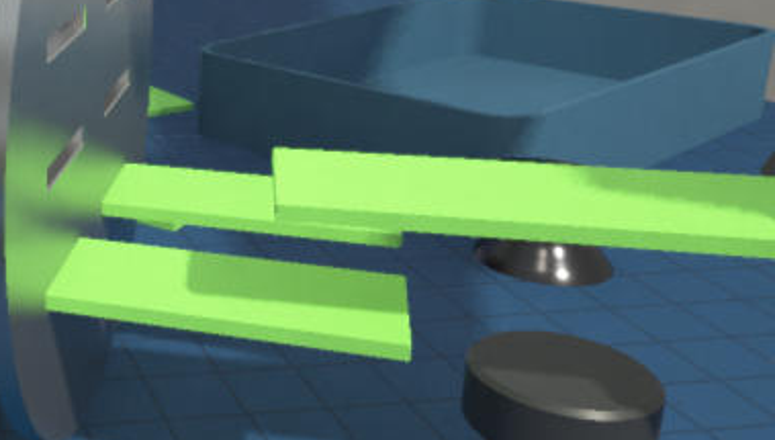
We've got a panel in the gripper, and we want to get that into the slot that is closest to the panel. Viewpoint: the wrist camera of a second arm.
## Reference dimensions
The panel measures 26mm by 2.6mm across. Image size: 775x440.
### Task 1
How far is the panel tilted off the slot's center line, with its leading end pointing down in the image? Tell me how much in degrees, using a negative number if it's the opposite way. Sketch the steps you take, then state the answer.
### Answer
Leading end at (273, 182)
50 mm back along its center line: (630, 205)
If it were straight, that would be at (638, 216)
The difference has a component of 10.0 px up in the image
At about 6.9 px/mm, that's 10.0 / 6.9 = 1.4 mm
Its rear end leans asin(1.4 / 50) = 2° that way, so its leading end points down in the image
=> 2
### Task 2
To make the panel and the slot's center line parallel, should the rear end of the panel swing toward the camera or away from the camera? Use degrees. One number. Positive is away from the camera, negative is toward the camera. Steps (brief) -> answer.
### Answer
If it were straight, the panel would be seen about 87° from end-on
It's seen about 92° from end-on
Its rear end leans 92 - 87 = 5° away from the camera, so its leading end points toward the camera
=> -5
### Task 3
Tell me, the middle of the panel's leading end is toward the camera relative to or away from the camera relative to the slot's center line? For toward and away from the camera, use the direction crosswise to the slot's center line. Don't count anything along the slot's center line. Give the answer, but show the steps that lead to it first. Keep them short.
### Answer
Leading end at (273, 182), slot at (66, 155)
Gap along the axis ≈ 34.9 mm
Pushed straight in, it lands at (59, 162)
Its miss has a component of 6.3 px toward the camera
Scale that way ≈ 1.31 px/mm
Offset = 6.3 / 1.31 = 4.8 mm
=> toward
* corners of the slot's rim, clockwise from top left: (84, 124), (83, 142), (47, 191), (47, 171)
